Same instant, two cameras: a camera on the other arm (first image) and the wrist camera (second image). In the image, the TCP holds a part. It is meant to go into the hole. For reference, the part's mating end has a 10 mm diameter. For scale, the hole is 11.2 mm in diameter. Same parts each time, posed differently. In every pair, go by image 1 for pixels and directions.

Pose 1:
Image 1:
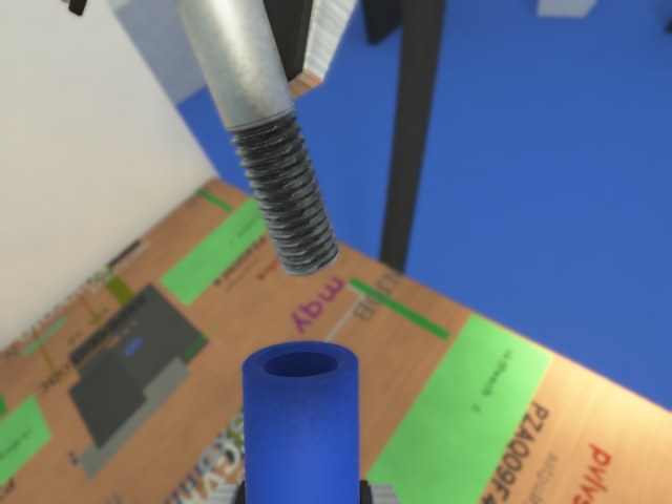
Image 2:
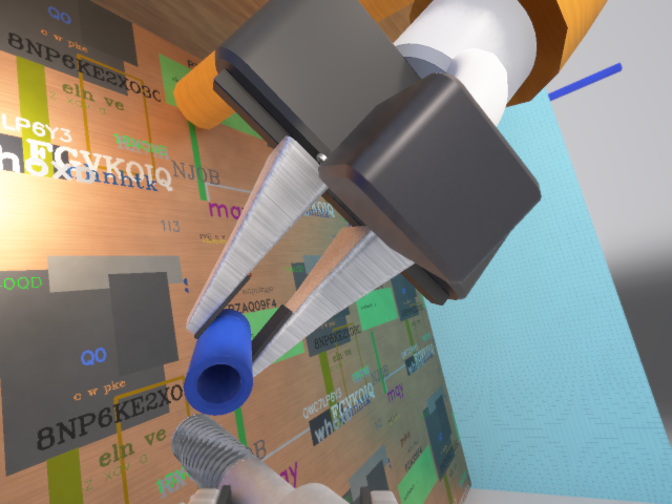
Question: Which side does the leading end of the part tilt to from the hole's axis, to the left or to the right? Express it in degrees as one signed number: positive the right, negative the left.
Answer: 16.7
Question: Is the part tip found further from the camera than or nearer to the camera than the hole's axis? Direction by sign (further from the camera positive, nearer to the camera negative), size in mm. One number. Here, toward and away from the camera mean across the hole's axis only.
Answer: 5
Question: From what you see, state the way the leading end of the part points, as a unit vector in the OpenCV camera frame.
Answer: [0.26, 0.84, 0.47]

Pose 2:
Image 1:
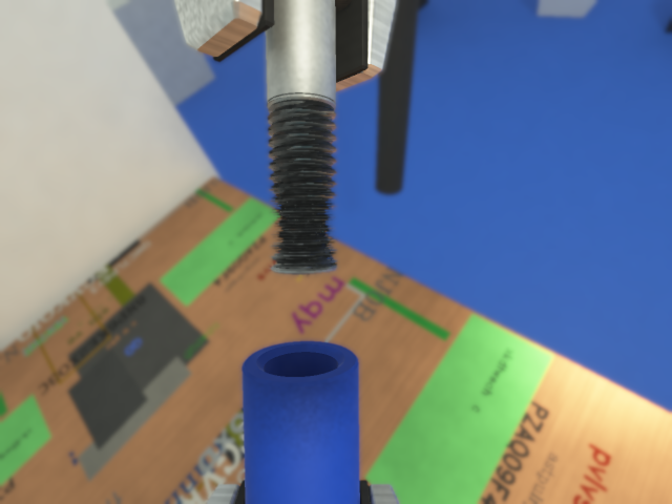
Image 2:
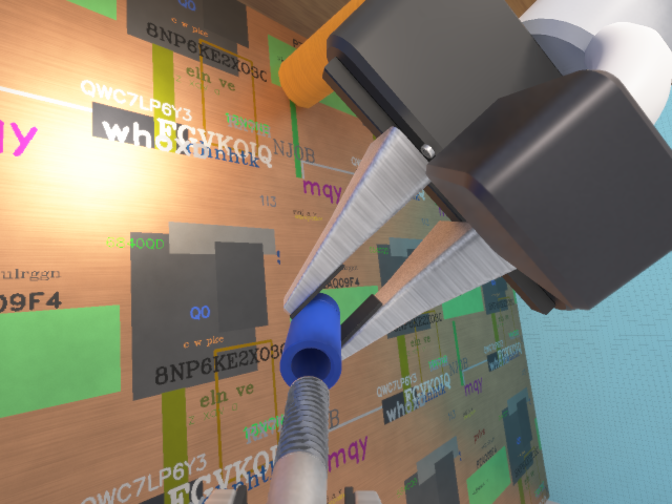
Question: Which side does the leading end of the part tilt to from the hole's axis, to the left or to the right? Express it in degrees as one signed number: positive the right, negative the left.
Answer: 0.0
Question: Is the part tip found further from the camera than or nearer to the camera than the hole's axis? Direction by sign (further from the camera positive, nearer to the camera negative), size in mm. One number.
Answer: -2
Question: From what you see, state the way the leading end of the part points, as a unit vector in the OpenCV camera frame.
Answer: [0.01, 1.00, 0.06]

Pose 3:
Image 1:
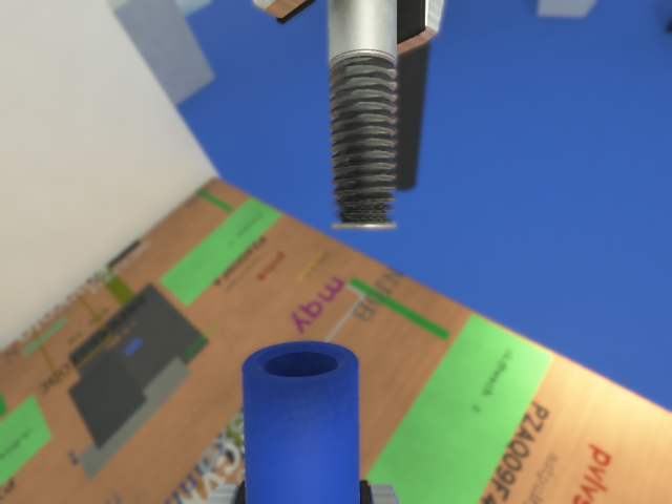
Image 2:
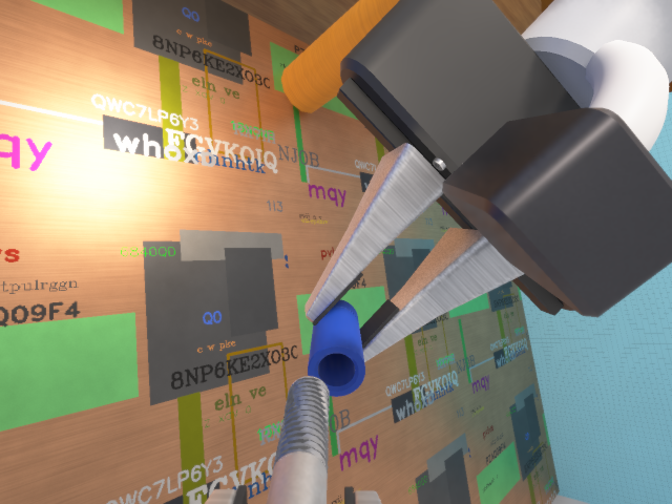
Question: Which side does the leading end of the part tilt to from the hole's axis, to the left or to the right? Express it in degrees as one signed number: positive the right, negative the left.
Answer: 0.0
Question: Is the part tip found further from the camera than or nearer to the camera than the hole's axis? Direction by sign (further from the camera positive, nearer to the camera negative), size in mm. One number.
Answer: 0
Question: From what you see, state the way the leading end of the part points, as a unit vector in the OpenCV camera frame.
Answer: [0.01, 1.00, 0.06]

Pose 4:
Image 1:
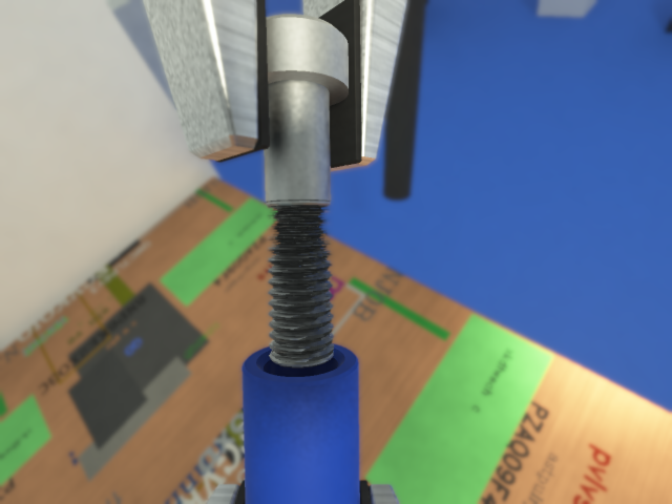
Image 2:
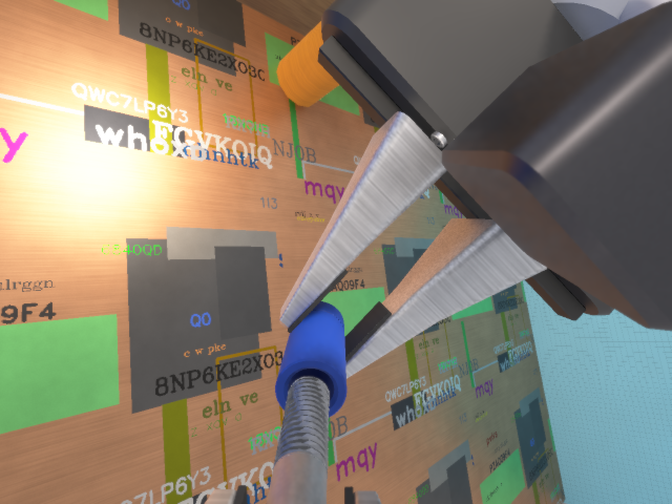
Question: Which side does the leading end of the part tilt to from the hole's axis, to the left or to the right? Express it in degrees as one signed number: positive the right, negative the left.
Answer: 0.4
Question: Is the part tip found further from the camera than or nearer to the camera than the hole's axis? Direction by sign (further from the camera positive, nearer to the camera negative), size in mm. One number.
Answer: 1
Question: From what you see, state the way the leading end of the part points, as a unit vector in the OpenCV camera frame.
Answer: [0.02, 1.00, 0.06]

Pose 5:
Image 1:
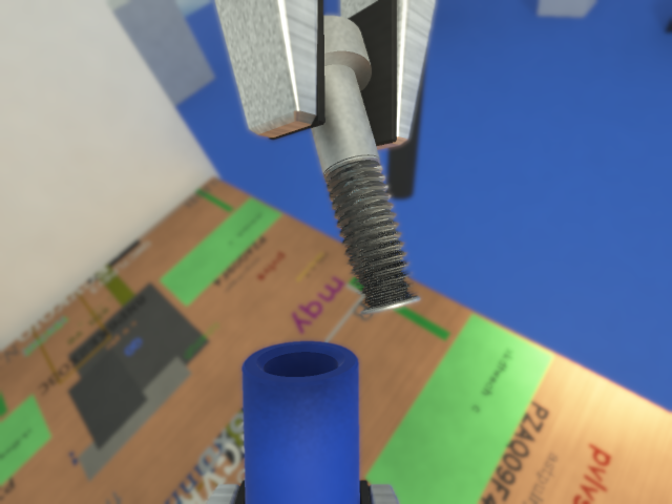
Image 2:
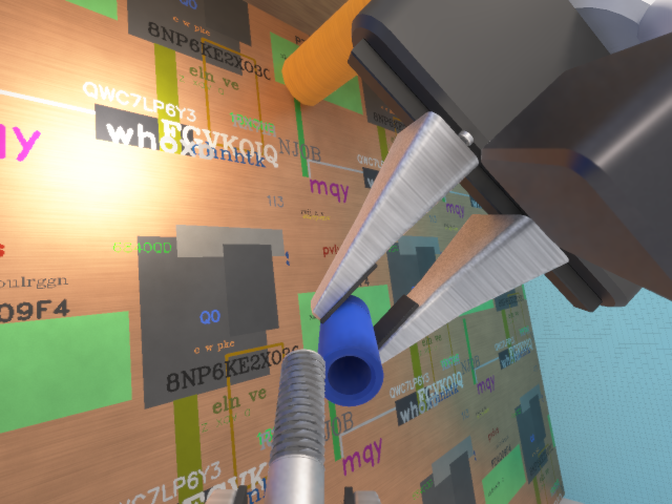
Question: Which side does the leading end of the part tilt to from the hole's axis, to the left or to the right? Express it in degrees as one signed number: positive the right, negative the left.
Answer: 14.2
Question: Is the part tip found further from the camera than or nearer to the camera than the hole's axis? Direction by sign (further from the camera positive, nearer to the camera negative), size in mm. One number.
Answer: 2
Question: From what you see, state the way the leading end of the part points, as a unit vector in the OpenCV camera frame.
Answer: [0.25, 0.95, -0.16]

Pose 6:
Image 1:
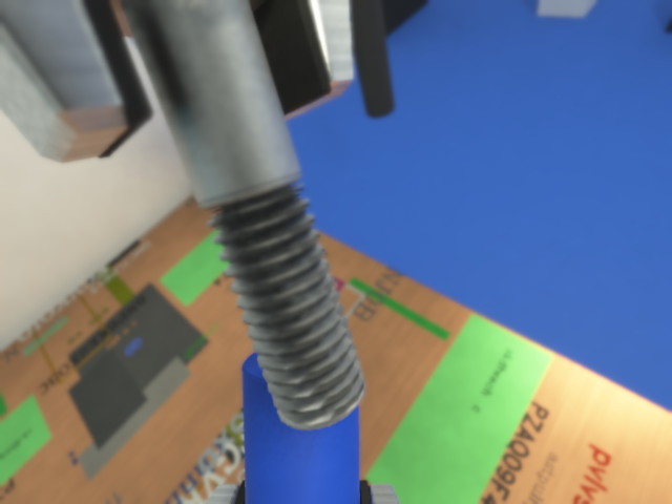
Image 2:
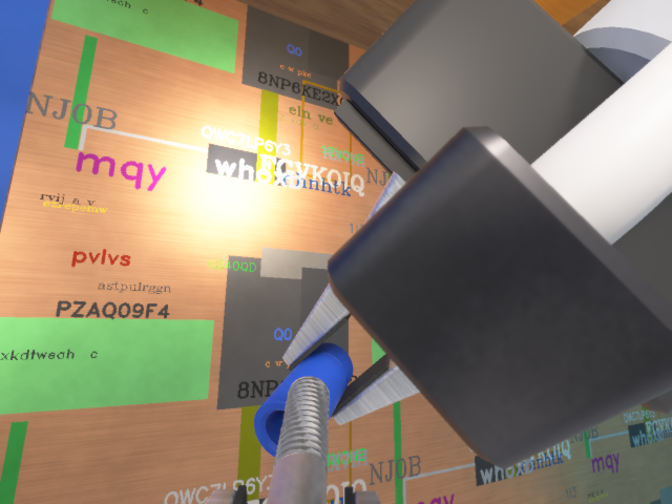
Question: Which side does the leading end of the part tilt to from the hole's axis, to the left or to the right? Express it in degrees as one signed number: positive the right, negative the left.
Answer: 16.3
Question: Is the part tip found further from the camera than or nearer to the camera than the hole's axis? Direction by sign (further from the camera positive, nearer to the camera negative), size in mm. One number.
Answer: -16
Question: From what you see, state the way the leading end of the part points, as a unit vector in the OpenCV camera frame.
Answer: [0.28, 0.93, 0.24]
